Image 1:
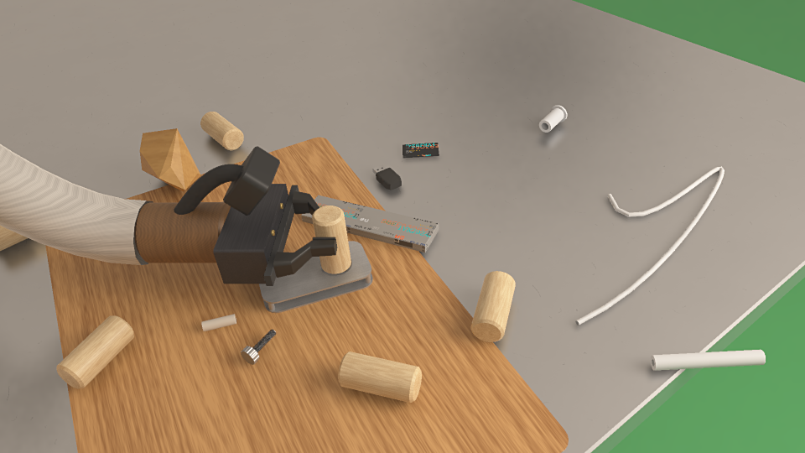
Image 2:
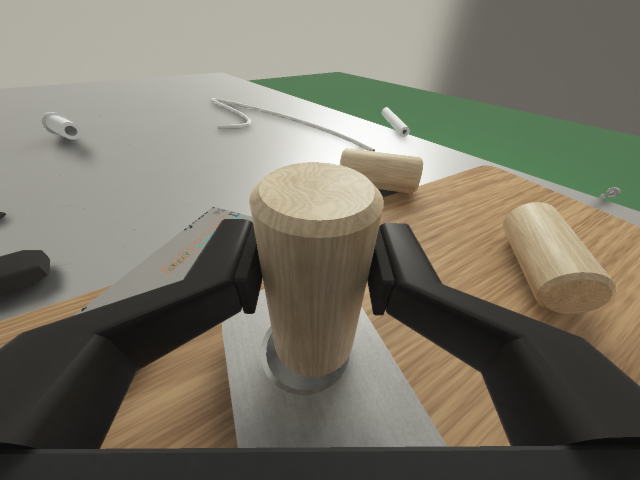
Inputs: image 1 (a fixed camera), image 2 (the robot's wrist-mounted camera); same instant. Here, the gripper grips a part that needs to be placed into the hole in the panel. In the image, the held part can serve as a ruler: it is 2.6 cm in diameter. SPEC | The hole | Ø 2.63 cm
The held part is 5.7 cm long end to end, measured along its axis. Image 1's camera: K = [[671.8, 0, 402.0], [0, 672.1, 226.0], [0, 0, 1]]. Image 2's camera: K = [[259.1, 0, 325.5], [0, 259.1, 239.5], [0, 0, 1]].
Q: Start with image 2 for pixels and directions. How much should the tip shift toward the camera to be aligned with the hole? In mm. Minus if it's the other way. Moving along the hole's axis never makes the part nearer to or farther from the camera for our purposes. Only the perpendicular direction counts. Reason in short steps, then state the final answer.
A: Image 2: tip at (313, 338), hole at (305, 346)
Image 1: tip at (336, 264), hole at (335, 264)
Let g be the gap along the axis, d the offset away from image 2's camera, and s the offset to the right in image 2
s ≈ 2.7 mm
In image 2 it looks 2.2 mm out along the axis: 0.46 g + 0.89 d - 0.03 s = 2.2
In image 1 it looks -0.6 mm out along the axis: 0.73 g - 0.15 d - 0.66 s = -0.6
Solving: g = 1.9 mm, d = 1.6 mm
=> 1.6

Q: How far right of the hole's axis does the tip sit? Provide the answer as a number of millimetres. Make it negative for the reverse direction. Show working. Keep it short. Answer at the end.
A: Tip at (313, 338), hole at (305, 346)
Gap along the axis ≈ 1.9 mm
Pushed straight in, it lands at (313, 341)
Its miss has a component of 7.9 px right
Scale that way ≈ 2.97 px/mm
Offset = 7.9 / 2.97 = 2.7 mm
=> 2.7

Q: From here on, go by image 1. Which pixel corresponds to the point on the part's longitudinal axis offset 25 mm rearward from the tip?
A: (332, 243)

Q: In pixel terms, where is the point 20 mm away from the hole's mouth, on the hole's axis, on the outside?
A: (332, 247)

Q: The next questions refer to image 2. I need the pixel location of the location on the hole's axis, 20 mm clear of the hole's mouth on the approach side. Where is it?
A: (305, 311)

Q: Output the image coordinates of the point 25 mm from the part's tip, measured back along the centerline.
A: (315, 291)

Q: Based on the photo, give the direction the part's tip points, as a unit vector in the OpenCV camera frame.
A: [-0.04, 0.76, 0.65]

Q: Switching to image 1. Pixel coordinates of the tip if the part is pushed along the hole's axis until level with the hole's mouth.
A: (336, 266)

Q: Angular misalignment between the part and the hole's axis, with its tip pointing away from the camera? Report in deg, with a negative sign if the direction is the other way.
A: 0

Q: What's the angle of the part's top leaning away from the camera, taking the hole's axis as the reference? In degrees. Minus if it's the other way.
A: 0
